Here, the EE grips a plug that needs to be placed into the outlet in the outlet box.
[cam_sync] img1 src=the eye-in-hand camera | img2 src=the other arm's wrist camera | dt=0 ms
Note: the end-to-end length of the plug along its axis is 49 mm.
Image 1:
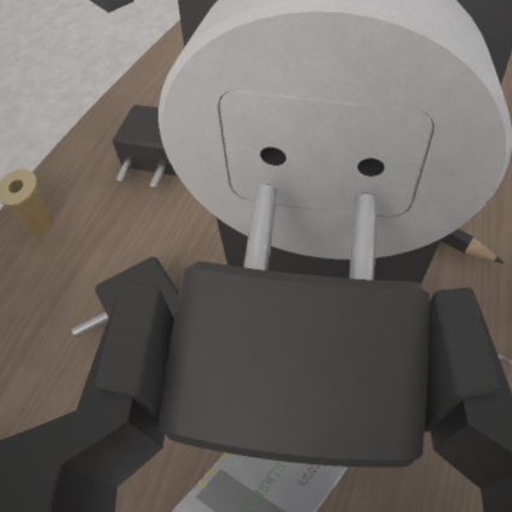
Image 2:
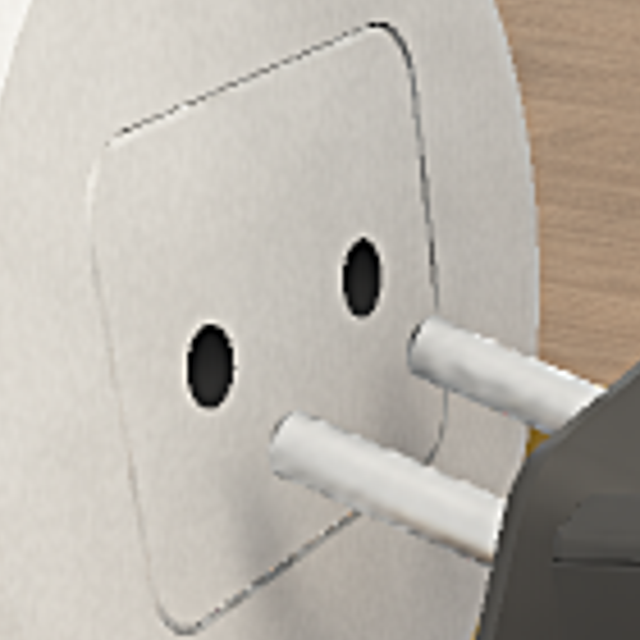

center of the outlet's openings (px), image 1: (321,162)
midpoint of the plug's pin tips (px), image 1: (316,191)
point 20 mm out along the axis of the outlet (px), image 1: (307,250)
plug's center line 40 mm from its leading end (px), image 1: (294,403)
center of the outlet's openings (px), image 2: (289,320)
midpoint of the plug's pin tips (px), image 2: (352,388)
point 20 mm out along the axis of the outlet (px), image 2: (568,356)
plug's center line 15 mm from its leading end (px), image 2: (558,479)
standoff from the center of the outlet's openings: 0.0042 m
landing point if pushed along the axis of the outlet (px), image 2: (295,381)
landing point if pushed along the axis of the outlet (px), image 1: (319,175)

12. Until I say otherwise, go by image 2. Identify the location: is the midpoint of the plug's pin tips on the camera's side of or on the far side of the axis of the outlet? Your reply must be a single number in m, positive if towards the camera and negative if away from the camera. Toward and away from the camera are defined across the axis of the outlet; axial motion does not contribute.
-0.0012

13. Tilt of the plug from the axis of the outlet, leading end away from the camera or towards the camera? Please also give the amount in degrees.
towards, 8.4°

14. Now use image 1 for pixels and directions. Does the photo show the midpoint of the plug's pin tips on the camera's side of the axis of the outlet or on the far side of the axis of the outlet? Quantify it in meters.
far side, 0.0040 m

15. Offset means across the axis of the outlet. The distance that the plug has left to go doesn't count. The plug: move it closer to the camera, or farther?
Closer

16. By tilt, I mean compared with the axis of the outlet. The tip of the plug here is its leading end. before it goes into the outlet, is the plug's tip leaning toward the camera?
yes
